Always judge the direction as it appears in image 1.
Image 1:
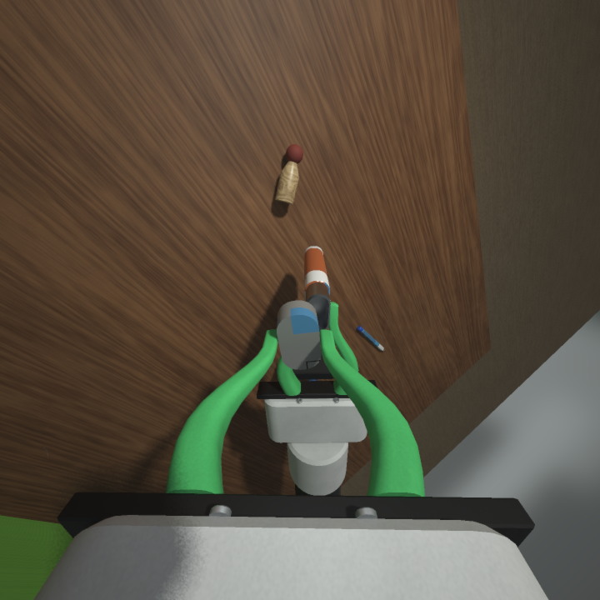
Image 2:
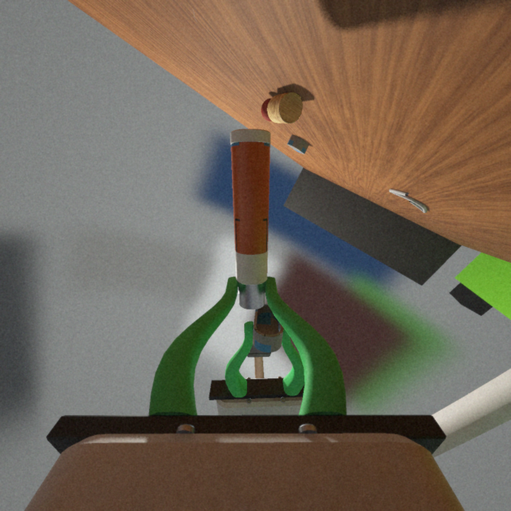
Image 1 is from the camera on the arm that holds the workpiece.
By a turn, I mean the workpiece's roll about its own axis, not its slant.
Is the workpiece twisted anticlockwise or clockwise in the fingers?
anticlockwise
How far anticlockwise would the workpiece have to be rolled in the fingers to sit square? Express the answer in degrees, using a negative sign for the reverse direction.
-6
